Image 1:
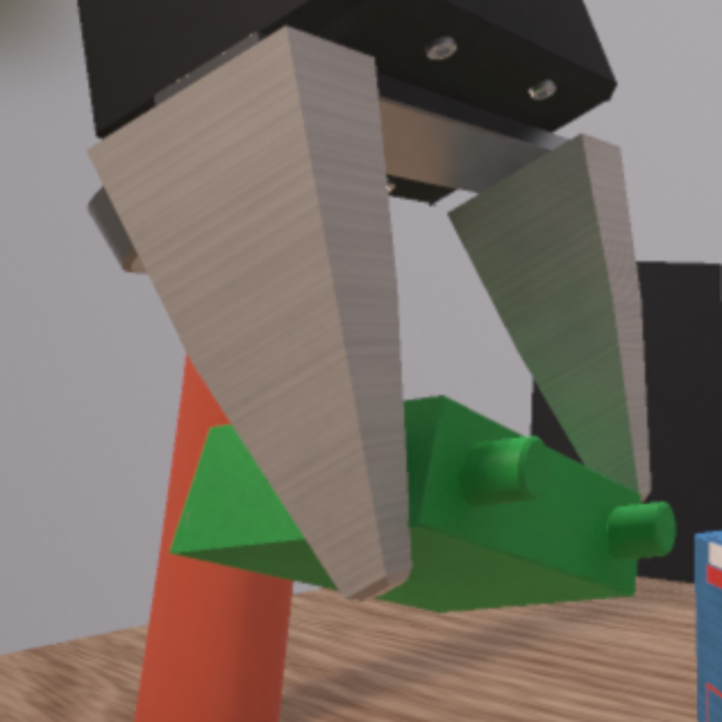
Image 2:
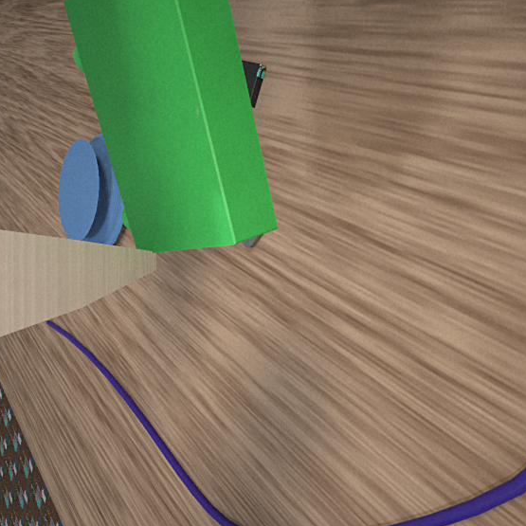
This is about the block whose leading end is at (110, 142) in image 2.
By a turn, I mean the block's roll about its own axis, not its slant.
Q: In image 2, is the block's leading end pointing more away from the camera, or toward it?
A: away
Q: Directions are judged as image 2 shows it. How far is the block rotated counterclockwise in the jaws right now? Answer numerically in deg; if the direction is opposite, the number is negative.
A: 18
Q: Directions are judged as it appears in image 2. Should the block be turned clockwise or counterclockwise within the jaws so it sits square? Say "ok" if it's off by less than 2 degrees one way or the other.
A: clockwise
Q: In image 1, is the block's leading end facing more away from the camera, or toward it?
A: toward
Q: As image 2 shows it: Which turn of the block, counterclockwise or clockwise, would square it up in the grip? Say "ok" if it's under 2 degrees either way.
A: clockwise
